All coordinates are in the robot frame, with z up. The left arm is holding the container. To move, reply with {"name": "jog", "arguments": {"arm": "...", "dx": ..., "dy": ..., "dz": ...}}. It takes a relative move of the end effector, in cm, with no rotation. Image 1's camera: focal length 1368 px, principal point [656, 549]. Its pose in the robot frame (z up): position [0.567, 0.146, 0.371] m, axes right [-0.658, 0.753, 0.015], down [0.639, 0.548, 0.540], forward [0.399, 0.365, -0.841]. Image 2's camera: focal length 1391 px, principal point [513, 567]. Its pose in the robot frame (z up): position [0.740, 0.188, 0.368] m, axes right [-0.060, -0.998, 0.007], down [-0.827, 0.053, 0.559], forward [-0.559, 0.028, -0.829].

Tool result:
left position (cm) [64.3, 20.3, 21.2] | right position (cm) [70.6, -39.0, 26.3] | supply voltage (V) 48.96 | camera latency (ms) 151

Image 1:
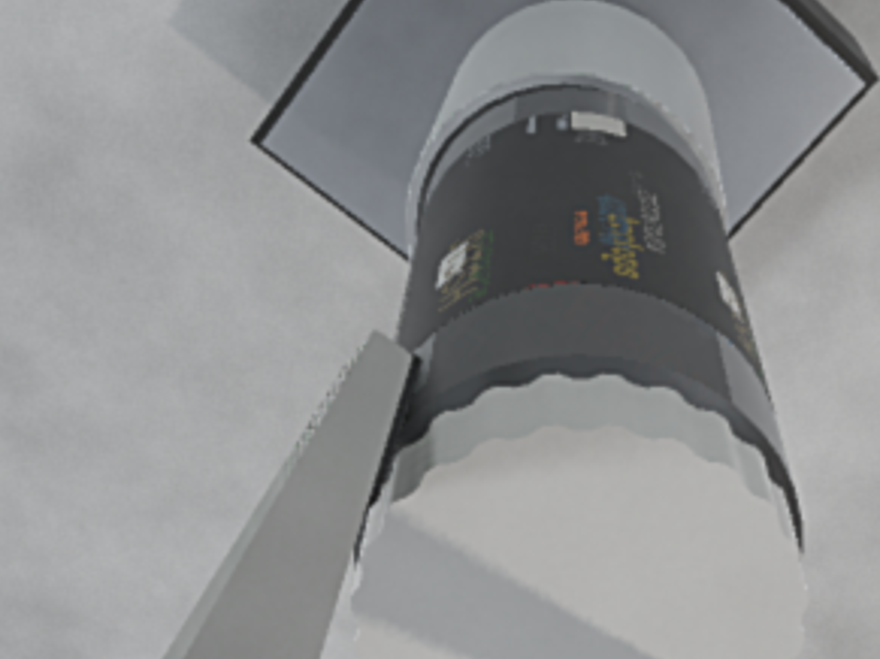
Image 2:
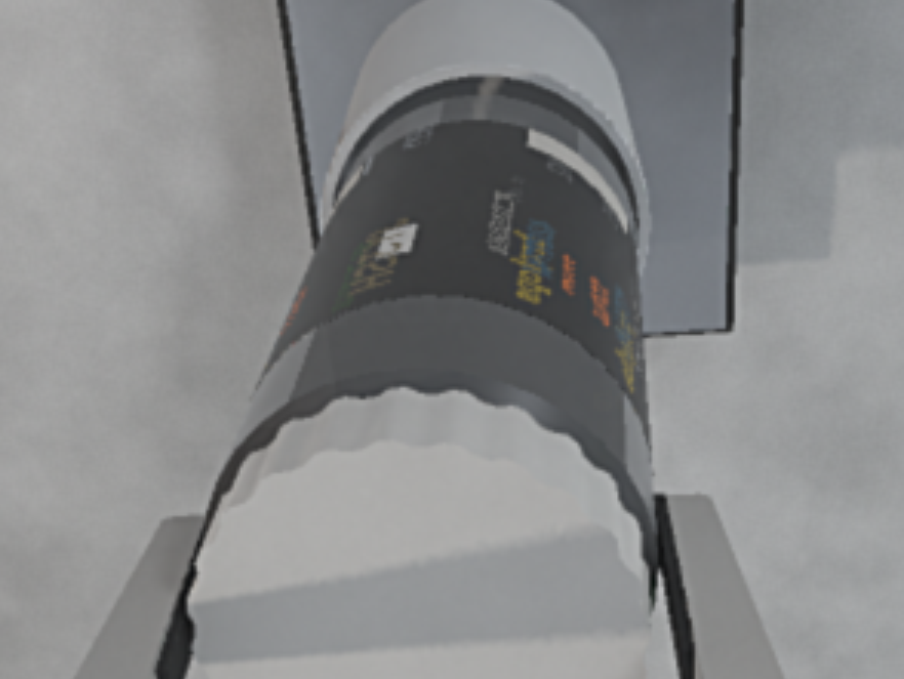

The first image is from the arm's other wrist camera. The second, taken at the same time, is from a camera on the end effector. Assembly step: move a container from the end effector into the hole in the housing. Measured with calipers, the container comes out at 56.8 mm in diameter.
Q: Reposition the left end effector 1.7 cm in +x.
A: {"name": "jog", "arguments": {"arm": "left", "dx": 1.7, "dy": 0.0, "dz": 0.0}}
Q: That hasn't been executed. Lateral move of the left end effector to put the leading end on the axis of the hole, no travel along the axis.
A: {"name": "jog", "arguments": {"arm": "left", "dx": 0.2, "dy": 0.0, "dz": 0.0}}
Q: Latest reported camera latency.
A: 151 ms
